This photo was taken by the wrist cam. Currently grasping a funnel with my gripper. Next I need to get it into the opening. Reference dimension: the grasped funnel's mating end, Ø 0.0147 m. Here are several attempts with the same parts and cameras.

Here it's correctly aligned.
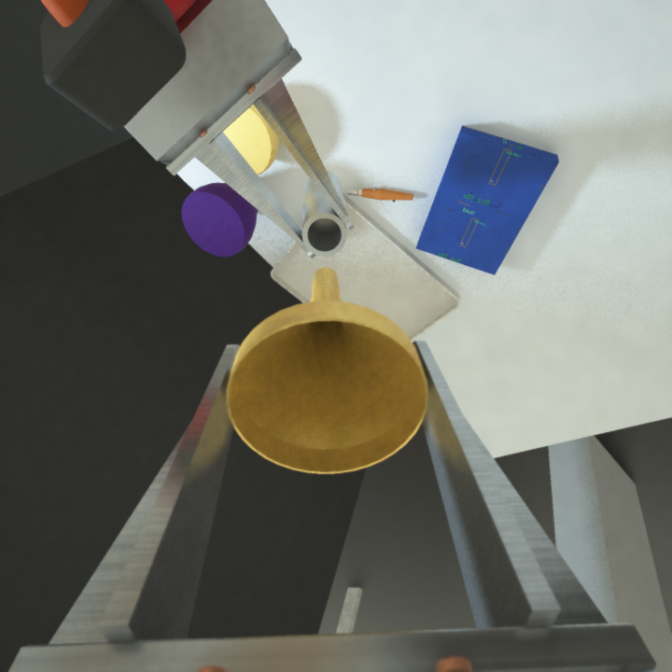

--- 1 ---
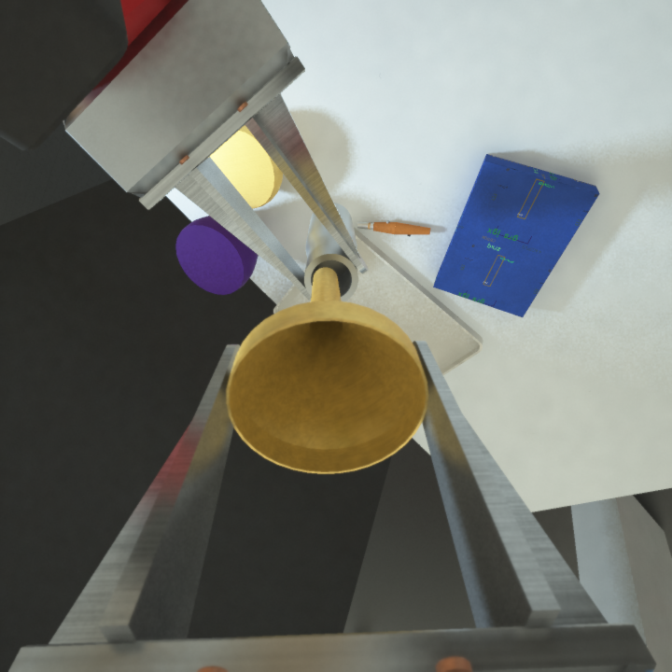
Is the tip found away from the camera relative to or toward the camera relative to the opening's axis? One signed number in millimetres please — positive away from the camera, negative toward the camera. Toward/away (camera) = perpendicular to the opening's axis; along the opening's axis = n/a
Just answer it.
-4.9
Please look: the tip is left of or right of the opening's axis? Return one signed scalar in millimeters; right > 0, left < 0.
-3.0
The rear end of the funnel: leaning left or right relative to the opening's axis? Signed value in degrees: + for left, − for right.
-1

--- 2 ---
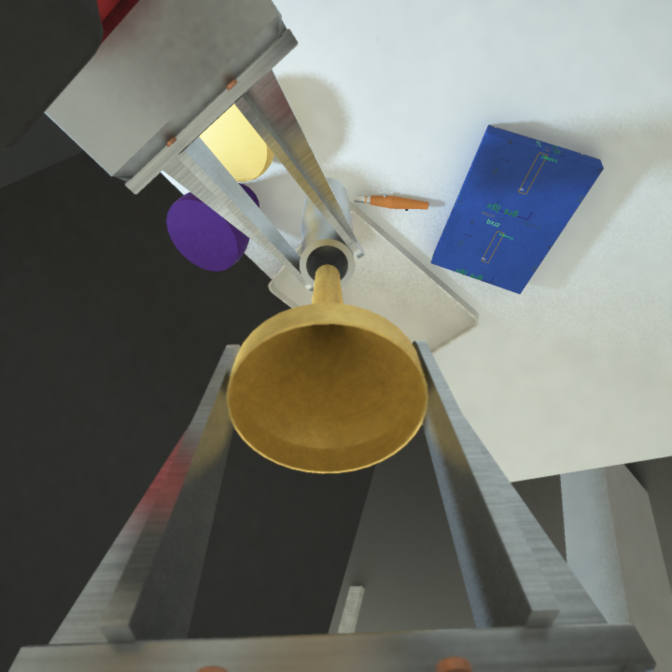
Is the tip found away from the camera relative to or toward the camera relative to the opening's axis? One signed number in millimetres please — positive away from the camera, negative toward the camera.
1.0
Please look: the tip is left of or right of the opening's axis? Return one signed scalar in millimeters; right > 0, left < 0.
0.1
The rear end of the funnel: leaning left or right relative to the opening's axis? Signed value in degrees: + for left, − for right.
0
